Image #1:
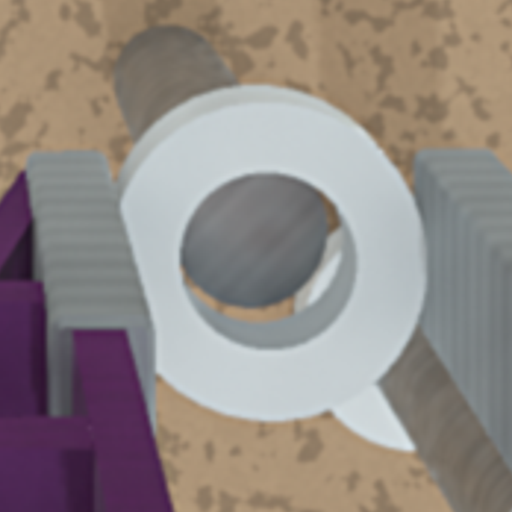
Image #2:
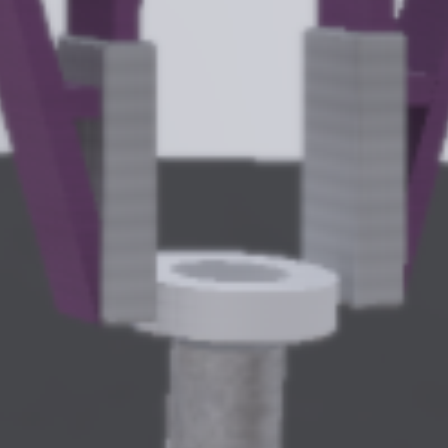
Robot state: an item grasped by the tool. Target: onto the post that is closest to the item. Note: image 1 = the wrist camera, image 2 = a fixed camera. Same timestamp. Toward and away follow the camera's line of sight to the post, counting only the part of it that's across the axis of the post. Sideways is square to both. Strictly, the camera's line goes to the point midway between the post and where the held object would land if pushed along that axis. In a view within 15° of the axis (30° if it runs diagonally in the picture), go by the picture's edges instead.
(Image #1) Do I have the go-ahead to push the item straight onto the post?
Yes. It's lined up and straight, so slide it straight on.

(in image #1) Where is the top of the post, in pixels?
(249, 229)

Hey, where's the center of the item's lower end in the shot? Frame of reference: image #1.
(256, 236)

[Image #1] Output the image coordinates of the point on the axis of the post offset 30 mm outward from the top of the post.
(329, 375)

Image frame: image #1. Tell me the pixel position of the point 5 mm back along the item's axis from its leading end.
(266, 257)

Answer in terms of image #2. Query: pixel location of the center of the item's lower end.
(227, 322)

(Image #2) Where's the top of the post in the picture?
(228, 339)

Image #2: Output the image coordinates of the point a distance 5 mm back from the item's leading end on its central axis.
(230, 277)

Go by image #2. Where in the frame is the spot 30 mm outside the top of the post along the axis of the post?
(242, 69)

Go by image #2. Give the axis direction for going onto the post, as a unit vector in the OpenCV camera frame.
[-0.06, 0.97, 0.22]

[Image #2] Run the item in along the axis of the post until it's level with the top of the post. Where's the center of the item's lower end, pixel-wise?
(226, 340)

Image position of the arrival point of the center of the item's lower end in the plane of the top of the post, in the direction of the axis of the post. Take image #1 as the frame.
(252, 228)

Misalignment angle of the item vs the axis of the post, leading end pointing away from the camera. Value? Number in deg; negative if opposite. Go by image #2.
-1

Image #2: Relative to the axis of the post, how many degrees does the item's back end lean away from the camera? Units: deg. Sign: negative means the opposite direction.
1
